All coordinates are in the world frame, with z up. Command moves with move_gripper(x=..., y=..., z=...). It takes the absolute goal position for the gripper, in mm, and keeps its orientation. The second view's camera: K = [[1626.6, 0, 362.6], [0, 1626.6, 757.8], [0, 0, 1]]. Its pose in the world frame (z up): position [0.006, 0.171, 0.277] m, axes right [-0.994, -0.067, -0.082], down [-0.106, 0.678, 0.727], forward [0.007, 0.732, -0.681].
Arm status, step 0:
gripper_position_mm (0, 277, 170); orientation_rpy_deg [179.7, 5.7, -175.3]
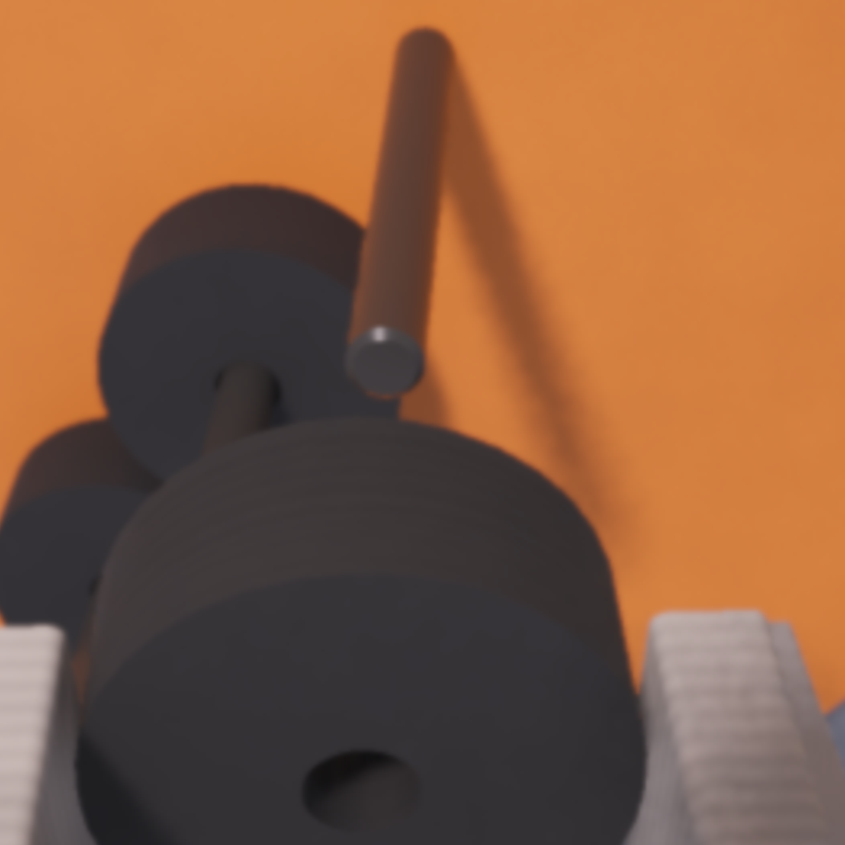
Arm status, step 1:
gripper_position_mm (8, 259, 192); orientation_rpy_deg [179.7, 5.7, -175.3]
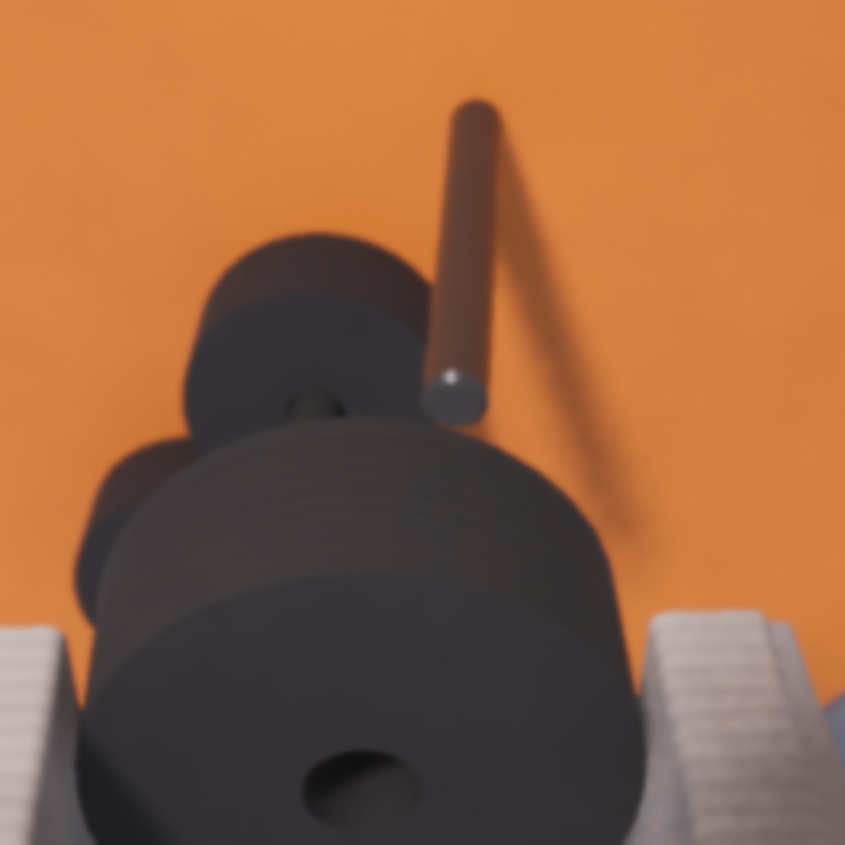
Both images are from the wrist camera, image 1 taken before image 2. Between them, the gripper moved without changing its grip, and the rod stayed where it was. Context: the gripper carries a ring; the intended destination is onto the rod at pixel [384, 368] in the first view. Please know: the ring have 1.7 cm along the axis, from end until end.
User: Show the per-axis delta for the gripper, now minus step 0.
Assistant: (8, -18, 22)
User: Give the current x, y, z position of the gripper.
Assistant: (8, 259, 192)
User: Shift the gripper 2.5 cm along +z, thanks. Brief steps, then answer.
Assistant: Now at (8, 259, 192)
Move by (0, 0, 25)
x: 8 + 0 = 8
y: 259 + 0 = 259
z: 192 + 25 = 217
Answer: move_gripper(x=8, y=259, z=217)
